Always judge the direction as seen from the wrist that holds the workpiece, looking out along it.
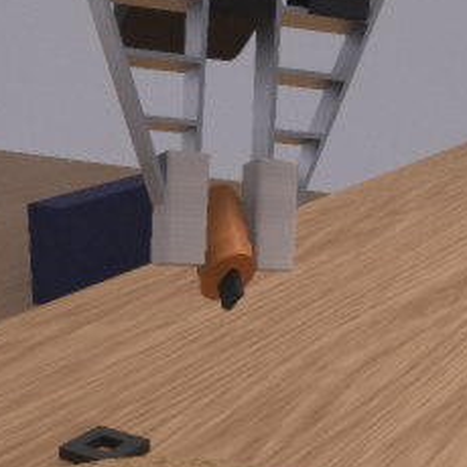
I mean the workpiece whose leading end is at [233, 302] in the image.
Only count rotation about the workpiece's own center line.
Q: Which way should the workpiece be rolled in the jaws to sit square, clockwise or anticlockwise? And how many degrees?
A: 15 deg clockwise
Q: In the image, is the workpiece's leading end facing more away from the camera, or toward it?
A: Toward
